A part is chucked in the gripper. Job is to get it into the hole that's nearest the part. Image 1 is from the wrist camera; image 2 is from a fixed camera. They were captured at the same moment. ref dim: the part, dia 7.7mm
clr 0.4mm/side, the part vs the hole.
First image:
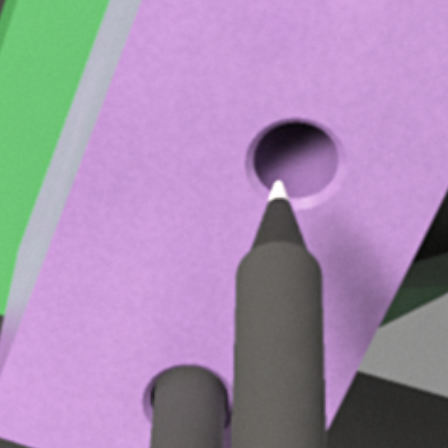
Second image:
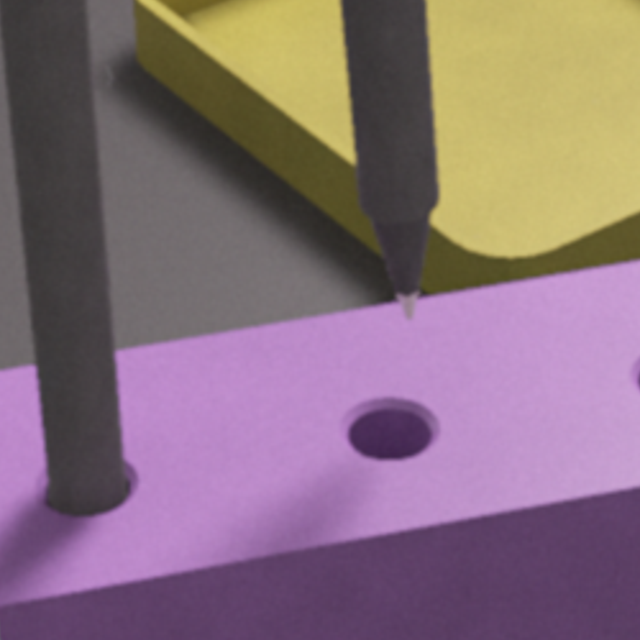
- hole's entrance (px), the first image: (295, 164)
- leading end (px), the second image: (409, 317)
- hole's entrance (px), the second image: (389, 428)
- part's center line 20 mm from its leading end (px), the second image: (395, 153)
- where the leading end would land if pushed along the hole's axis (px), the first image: (279, 131)
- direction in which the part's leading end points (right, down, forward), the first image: [0.03, -0.67, 0.74]
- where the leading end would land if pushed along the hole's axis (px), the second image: (408, 406)
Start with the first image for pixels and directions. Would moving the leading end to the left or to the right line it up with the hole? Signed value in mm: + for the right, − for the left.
1.6
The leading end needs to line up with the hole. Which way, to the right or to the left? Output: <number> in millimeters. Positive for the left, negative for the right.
-1.6
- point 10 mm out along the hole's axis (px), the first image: (295, 213)
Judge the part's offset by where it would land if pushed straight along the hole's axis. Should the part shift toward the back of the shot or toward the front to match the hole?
Toward the back
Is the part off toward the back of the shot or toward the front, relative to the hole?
Toward the front
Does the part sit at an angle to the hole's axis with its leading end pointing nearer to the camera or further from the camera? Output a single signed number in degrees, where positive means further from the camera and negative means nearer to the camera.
-5.5
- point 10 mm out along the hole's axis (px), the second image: (390, 348)
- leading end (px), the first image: (278, 184)
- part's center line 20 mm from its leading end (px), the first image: (278, 313)
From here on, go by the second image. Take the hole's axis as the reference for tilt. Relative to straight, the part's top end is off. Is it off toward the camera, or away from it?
toward
